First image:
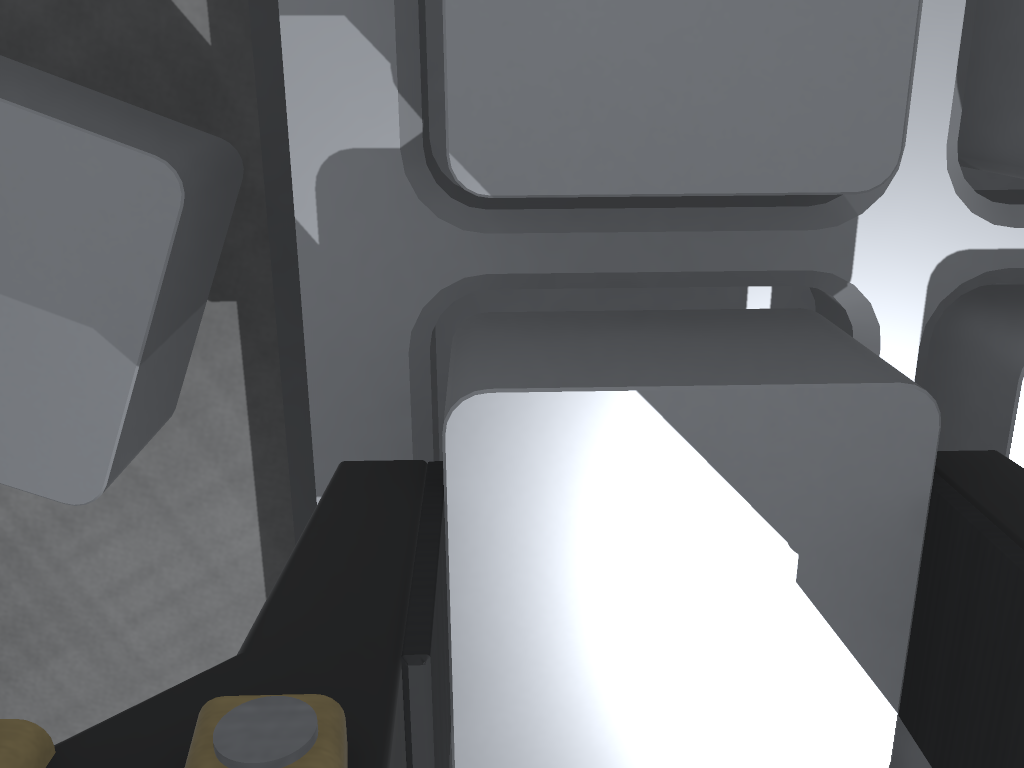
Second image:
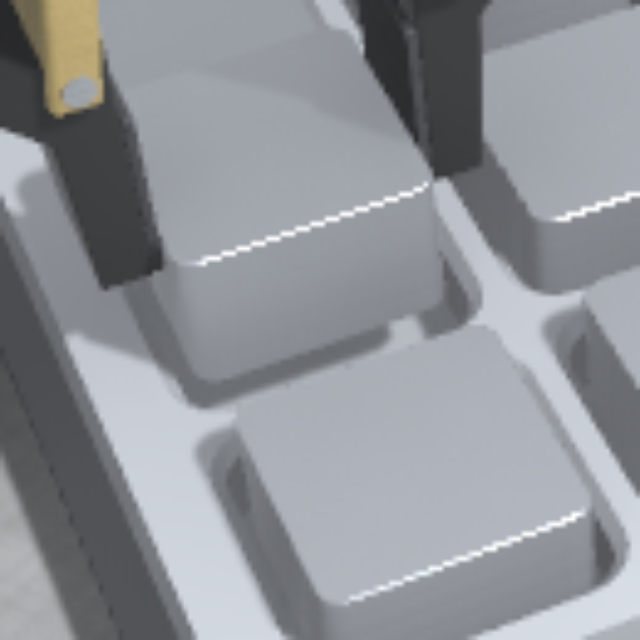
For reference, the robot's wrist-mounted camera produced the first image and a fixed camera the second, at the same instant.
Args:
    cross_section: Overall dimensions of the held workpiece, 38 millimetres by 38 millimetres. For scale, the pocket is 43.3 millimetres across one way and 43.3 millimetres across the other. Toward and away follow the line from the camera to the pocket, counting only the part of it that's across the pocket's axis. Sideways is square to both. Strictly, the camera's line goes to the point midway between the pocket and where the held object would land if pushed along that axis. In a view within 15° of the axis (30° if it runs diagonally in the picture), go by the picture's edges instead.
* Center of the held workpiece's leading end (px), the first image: x=637, y=486
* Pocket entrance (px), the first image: x=640, y=494
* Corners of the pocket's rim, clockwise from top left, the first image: x=426, y=294, x=867, y=289, x=824, y=665, x=439, y=674
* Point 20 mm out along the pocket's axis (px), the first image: x=677, y=594
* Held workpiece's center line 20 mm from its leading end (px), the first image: x=674, y=585
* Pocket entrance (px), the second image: x=288, y=263
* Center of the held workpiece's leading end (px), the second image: x=283, y=259
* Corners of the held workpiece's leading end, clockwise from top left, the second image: x=119, y=217, x=359, y=140, x=453, y=302, x=201, y=389
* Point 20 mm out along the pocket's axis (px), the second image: x=271, y=164
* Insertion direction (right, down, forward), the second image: [0.02, 0.69, 0.72]
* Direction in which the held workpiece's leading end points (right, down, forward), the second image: [0.02, 0.69, 0.72]
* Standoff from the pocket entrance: 0 mm
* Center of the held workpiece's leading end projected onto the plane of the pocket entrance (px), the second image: x=283, y=260
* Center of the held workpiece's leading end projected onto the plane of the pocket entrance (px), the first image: x=636, y=485

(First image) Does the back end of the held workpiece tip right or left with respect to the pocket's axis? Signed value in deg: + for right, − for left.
0

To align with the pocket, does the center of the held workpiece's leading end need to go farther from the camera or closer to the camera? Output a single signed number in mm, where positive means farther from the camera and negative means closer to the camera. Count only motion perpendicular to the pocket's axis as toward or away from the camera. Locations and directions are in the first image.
1

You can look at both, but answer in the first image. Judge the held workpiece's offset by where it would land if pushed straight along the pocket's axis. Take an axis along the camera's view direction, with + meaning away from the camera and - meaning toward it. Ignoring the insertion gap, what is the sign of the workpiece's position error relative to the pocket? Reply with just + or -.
-
